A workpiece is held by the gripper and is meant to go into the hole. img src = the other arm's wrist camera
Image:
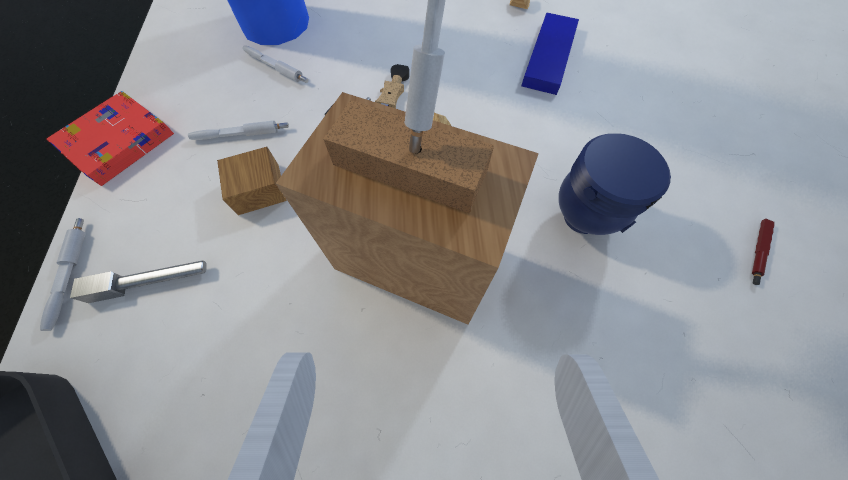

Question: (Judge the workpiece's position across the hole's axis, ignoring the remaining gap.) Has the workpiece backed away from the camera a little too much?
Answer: No
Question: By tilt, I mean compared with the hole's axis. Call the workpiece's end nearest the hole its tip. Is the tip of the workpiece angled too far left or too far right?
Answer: Too far left
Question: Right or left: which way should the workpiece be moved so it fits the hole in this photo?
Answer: right
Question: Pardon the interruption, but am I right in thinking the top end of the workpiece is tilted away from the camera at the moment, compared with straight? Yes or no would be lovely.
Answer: Yes
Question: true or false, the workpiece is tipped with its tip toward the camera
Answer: true
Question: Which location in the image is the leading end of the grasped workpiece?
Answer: (414, 150)
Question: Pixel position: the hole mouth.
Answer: (415, 148)
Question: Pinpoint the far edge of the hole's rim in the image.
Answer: (415, 144)
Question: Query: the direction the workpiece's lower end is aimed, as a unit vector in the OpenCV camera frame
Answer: [-0.15, 0.70, 0.69]
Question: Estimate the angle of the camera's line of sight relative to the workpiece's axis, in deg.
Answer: 60°
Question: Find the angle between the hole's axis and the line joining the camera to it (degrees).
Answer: 40°
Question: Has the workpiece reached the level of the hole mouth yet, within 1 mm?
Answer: yes
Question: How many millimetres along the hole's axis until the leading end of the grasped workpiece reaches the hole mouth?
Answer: 1.0 mm
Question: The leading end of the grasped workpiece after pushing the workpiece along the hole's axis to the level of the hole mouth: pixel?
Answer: (414, 152)
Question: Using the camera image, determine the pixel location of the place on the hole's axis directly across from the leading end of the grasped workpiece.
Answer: (415, 147)
